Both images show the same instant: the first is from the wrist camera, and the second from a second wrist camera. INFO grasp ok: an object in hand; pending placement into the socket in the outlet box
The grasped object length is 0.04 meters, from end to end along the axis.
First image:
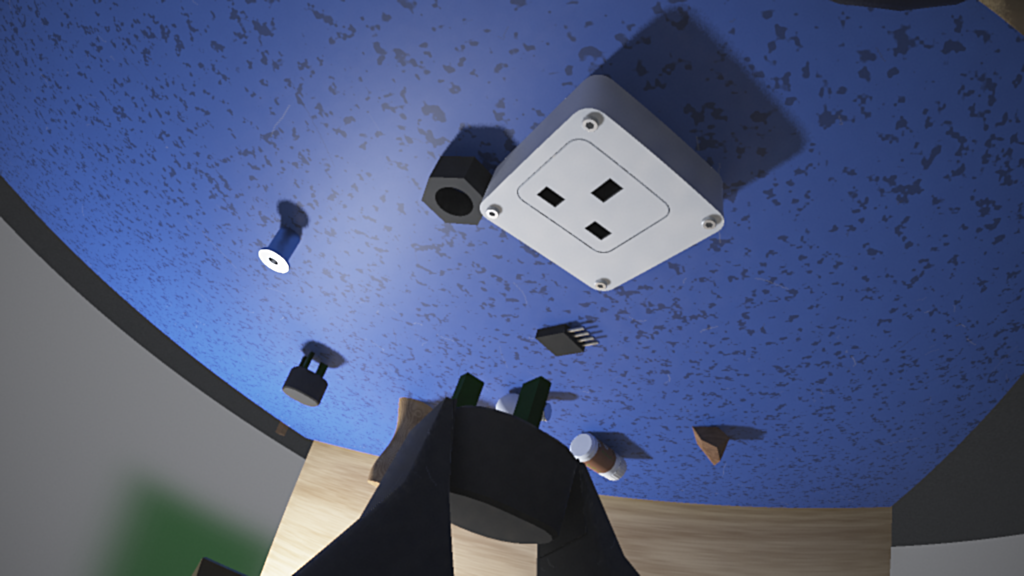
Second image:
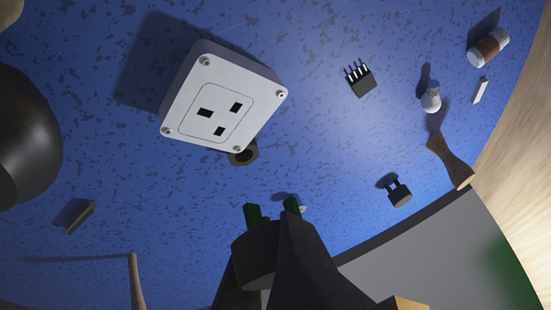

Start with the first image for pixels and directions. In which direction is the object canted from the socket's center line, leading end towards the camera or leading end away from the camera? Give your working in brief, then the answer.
Leading end at (521, 388)
30 mm back along its center line: (489, 484)
If it were straight, that would be at (492, 488)
The difference has a component of 2.2 px towards the camera
At about 0.76 px/mm, that's 2.2 / 0.76 = 2.9 mm
Its tail end leans asin(2.9 / 30) = 6° that way, so its leading end points away from the camera
Answer: Away
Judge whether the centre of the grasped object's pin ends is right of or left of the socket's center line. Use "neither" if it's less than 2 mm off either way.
Left
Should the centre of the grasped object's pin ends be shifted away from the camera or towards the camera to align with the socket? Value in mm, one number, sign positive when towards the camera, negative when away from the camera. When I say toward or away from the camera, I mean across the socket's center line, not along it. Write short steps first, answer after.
The first image: leading end at (521, 388), socket at (592, 201)
The second image: leading end at (262, 206), socket at (215, 116)
Let g be the gap along the axis, d the offset away from the first image's camera, and s the offset to the right in the first image
s ≈ -7.0 mm
In the first image it looks 55.2 mm out along the axis: 0.7 g + 0.72 d + 0.02 s = 55.2
In the second image it looks 9.5 mm across the axis (right is positive): 0.98 d + 0.2 s = 9.5
Solving: g = 67.6 mm, d = 11.1 mm
Answer: 11.1
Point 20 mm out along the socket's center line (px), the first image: (582, 244)
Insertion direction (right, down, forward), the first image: [0.26, -0.79, 0.56]
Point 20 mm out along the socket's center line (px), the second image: (221, 137)
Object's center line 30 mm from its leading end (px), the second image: (275, 260)
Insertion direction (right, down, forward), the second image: [-0.33, -0.73, 0.60]
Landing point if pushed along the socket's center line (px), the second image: (231, 121)
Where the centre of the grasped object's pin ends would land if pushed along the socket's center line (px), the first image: (567, 218)
